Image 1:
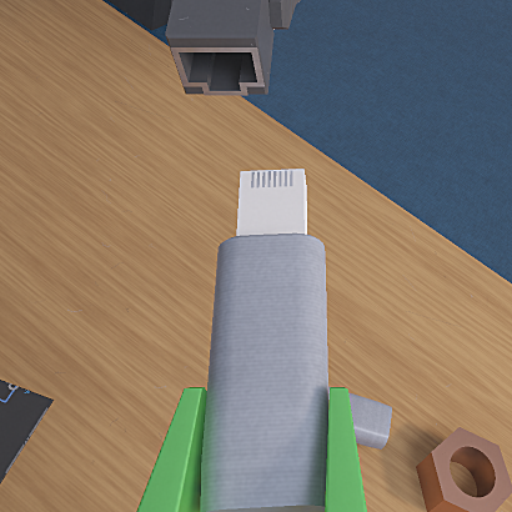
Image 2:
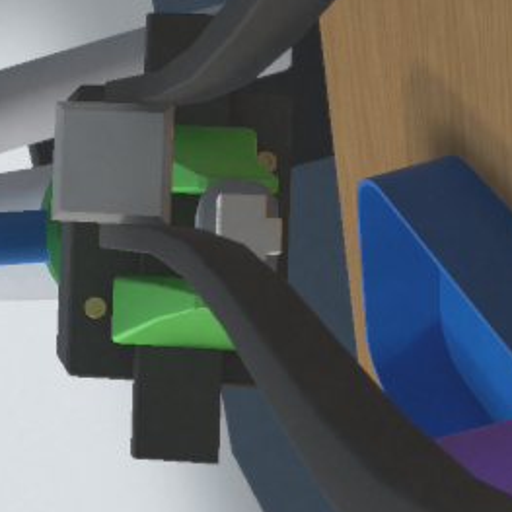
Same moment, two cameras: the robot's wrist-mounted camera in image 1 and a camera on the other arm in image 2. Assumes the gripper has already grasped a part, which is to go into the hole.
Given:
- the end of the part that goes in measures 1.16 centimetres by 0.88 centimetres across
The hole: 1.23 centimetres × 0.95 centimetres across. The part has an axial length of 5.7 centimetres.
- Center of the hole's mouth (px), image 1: (219, 67)
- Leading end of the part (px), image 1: (274, 179)
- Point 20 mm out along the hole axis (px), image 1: (204, 161)
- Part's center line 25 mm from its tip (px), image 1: (271, 303)
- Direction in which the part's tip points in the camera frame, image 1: [-0.05, -0.85, 0.53]
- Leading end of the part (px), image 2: (242, 233)
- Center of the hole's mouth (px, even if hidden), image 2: (119, 168)
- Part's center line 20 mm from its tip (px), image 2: (236, 238)
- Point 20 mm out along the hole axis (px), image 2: (125, 172)
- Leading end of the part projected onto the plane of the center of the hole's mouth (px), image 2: (246, 234)
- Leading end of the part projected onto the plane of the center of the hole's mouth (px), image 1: (278, 130)

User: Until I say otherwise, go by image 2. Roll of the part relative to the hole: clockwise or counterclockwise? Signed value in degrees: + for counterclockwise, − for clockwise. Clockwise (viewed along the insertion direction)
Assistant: 0

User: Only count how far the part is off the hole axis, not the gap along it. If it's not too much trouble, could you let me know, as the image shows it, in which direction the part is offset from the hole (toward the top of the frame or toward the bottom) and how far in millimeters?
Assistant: Toward the bottom of the frame, 9 mm

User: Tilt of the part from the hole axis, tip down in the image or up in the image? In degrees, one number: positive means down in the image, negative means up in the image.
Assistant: -3

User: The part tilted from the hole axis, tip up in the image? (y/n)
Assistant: Yes

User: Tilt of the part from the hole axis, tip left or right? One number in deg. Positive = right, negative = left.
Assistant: 0
